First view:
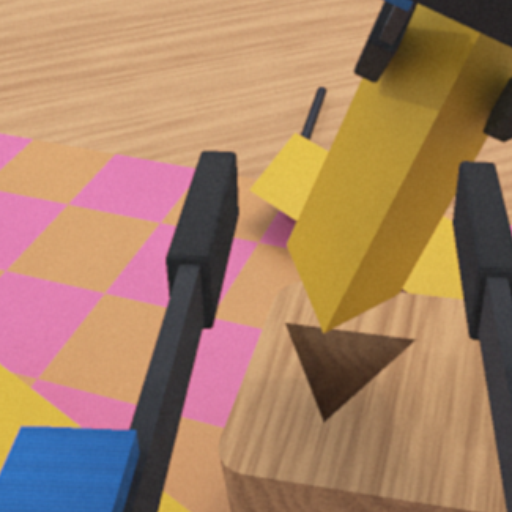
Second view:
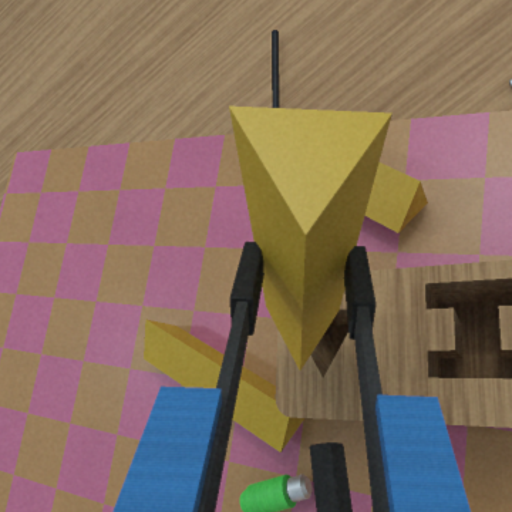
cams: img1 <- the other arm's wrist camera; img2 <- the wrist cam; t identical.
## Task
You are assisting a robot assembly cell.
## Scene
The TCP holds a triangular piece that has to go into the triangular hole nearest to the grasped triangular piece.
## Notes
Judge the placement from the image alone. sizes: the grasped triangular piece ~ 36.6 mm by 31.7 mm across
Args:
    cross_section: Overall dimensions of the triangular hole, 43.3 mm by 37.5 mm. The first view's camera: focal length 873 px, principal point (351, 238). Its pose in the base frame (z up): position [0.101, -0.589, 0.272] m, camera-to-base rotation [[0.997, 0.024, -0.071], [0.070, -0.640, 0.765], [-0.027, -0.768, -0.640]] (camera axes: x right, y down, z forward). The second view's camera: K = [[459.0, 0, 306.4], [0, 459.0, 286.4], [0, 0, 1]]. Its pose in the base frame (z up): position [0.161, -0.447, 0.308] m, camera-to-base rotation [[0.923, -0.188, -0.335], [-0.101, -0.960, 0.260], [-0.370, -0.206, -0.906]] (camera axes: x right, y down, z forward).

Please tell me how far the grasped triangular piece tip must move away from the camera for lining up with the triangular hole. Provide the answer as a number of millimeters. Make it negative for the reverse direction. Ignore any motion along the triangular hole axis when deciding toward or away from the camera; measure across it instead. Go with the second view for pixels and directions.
0.7

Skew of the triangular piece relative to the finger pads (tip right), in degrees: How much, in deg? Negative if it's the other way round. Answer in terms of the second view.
0.0

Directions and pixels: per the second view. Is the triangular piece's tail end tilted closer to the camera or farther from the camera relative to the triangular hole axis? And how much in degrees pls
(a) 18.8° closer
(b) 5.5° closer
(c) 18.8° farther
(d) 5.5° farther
a

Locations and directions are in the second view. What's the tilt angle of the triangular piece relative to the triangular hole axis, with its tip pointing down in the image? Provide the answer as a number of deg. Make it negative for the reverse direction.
16.1
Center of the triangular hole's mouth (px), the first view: (341, 359)
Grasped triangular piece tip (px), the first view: (336, 289)
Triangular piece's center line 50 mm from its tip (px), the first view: (410, 146)
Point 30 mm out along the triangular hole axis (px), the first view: (338, 288)
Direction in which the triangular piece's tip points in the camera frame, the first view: [-0.38, 0.76, 0.52]
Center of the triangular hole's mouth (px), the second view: (323, 332)
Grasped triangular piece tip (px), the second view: (301, 328)
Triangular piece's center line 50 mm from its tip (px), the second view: (303, 291)
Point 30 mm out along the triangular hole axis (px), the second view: (302, 325)
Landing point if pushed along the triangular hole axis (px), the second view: (323, 335)
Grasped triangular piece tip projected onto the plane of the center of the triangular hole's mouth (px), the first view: (340, 363)

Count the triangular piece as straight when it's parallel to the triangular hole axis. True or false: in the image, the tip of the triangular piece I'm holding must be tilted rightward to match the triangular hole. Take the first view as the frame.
True

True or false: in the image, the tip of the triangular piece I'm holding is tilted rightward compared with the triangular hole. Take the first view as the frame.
False
